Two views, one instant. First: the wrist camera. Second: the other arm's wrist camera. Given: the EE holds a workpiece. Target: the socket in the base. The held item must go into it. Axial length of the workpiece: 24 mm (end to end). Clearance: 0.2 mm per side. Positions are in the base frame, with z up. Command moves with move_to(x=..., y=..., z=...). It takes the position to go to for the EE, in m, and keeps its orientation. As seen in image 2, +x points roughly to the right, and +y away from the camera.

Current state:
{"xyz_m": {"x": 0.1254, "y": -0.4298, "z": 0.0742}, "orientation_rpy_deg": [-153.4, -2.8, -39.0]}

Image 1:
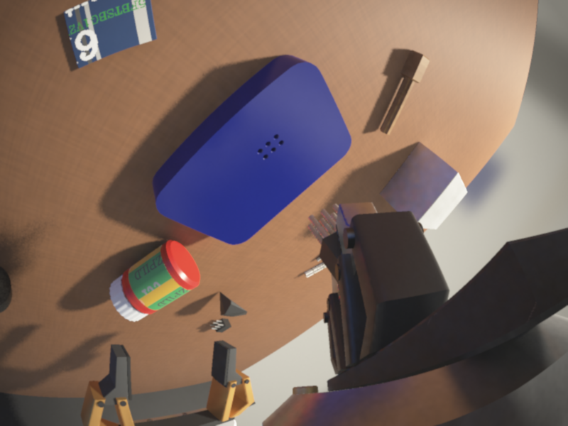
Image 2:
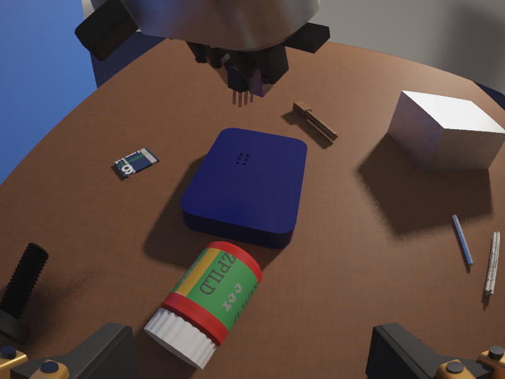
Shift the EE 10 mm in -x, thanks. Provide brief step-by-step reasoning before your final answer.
Now at {"x": 0.1254, "y": -0.4298, "z": 0.0742}
Move by {"x": -0.0100, "y": 0.0000, "z": 0.0000}
x: 0.1254 - 0.0100 = 0.1154
y: -0.4298 + 0.0000 = -0.4298
z: 0.0742 + 0.0000 = 0.0742
So: move_to(x=0.1154, y=-0.4298, z=0.0742)
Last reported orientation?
[-153.4, -2.8, -39.0]
